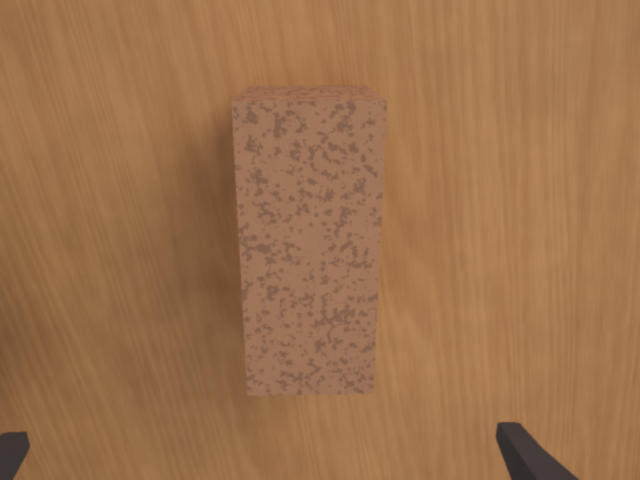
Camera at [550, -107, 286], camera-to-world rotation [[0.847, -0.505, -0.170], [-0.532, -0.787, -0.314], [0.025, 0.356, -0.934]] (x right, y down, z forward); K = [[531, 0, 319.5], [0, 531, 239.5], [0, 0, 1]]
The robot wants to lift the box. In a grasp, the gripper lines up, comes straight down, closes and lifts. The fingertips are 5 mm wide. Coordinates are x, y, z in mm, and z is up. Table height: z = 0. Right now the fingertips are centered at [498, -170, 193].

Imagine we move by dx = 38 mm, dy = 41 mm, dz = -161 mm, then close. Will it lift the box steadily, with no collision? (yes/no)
yes

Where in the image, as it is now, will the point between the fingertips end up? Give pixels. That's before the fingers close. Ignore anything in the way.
[307, 98]

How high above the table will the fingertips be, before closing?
32 mm

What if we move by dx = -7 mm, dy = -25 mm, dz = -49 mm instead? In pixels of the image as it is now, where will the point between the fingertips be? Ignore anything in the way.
[300, 390]
